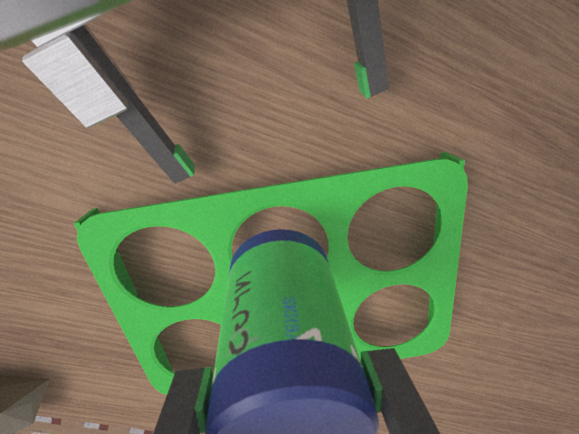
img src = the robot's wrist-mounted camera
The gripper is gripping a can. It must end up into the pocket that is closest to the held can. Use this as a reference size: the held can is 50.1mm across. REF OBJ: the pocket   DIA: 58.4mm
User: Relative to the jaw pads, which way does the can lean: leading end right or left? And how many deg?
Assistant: 0°

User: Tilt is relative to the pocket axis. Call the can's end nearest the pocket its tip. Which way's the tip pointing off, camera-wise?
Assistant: Toward the camera.

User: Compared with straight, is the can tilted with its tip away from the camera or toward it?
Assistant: It's tilted with its tip toward the camera.

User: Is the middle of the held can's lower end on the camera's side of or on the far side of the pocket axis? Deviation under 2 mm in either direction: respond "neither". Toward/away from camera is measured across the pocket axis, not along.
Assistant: Camera's side

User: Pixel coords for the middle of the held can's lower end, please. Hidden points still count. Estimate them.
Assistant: (279, 268)

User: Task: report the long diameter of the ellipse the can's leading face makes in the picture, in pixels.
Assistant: 89 px

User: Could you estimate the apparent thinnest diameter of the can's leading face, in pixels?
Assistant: 70 px

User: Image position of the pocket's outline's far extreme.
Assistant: (284, 290)

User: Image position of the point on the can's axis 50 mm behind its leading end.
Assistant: (286, 355)

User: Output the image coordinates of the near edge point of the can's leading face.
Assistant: (276, 230)

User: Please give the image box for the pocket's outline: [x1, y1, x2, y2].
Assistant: [231, 207, 329, 290]

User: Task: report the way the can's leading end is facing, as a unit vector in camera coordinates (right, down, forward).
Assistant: [-0.09, -0.47, 0.88]

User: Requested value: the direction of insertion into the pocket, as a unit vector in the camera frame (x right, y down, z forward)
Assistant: [-0.08, -0.42, 0.90]

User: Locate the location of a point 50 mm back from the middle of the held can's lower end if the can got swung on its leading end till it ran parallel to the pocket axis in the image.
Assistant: (285, 349)

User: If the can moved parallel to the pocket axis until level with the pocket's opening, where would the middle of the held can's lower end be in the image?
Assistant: (277, 244)
